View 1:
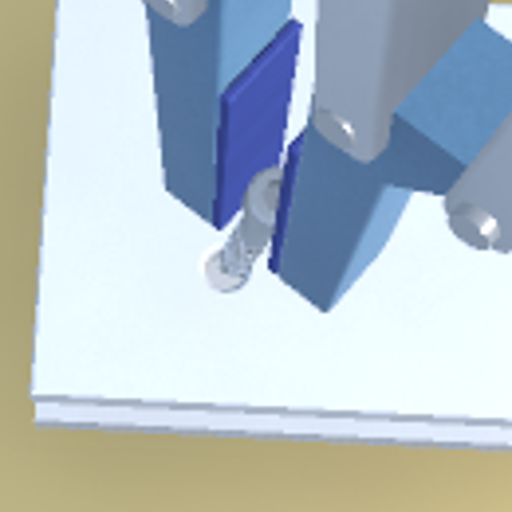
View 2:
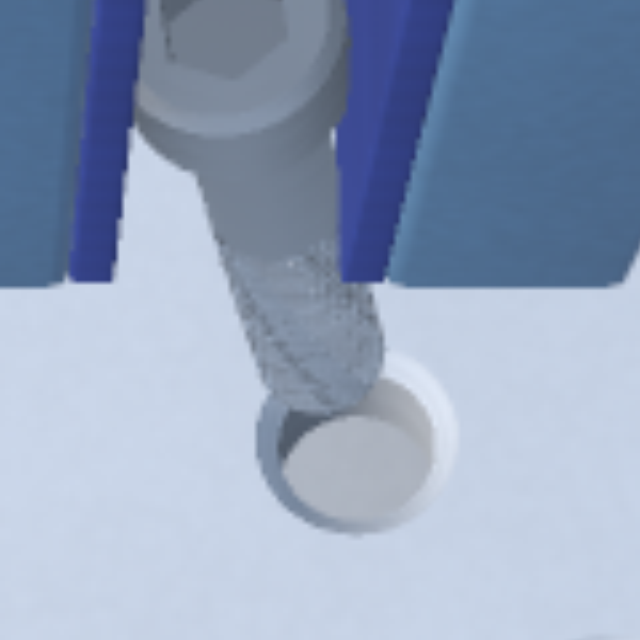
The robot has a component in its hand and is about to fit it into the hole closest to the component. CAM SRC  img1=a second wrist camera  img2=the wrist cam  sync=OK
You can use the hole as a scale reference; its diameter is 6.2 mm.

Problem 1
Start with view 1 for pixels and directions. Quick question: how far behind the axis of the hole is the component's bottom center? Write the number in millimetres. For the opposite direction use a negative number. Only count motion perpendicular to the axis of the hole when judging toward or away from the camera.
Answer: -1
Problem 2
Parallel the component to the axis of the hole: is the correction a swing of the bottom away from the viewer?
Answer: No
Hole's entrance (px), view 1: [225, 267]
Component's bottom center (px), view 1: [234, 261]
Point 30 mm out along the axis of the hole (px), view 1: [247, 197]
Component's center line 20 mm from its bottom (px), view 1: [260, 223]
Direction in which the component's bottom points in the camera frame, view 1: [-0.14, 0.17, 0.98]
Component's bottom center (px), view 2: [321, 355]
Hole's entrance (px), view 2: [356, 438]
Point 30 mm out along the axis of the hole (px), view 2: [358, 147]
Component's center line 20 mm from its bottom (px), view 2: [264, 159]
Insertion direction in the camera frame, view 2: [0.08, 0.27, 0.96]
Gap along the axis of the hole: 8 mm
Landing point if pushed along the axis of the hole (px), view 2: [322, 421]
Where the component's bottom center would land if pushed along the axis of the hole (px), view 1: [228, 276]
